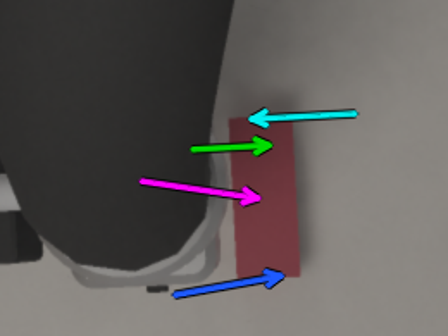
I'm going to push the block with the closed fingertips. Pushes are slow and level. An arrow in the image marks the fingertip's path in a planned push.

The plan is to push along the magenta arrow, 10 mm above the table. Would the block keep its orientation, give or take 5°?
Yes.
